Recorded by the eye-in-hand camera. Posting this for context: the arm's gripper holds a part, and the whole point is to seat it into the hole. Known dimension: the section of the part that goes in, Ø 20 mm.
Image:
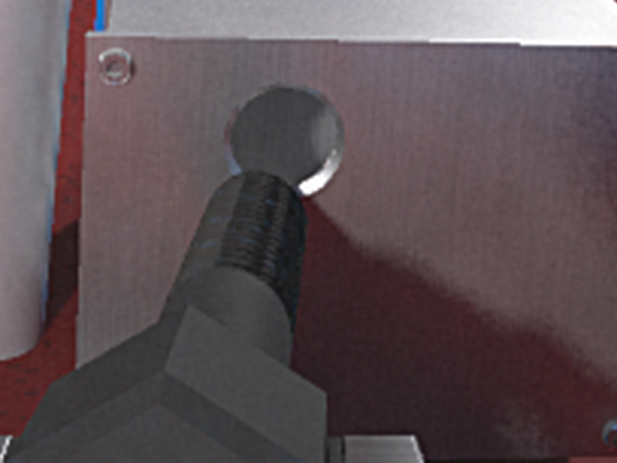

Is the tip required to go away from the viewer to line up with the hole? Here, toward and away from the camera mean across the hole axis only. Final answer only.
No
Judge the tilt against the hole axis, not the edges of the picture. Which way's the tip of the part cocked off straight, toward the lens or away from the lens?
Away
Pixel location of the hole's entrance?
x=284, y=141
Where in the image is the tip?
x=256, y=222
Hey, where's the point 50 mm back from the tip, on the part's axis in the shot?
x=226, y=331
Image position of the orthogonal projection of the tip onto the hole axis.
x=286, y=153
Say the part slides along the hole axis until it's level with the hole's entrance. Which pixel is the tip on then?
x=254, y=209
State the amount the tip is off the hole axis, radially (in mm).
14.9 mm
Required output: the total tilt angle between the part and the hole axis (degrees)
17.0 degrees
